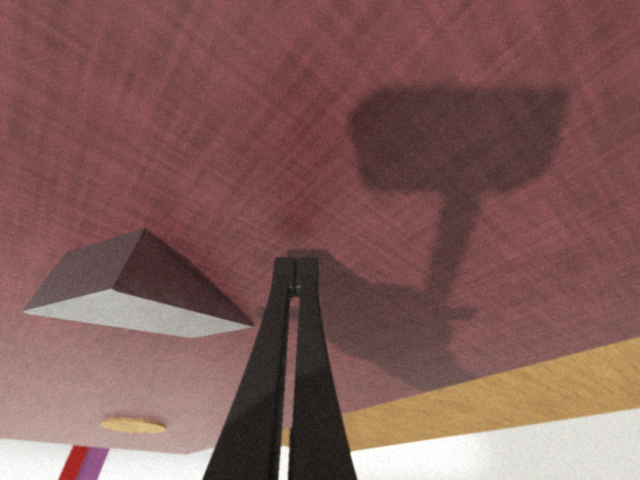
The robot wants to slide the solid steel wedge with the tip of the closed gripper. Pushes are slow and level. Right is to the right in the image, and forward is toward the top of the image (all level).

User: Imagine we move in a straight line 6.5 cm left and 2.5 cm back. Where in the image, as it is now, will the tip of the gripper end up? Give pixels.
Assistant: [172, 292]

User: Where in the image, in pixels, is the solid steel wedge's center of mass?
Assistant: [150, 298]

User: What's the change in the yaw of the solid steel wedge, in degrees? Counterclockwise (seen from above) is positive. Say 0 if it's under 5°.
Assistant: 0
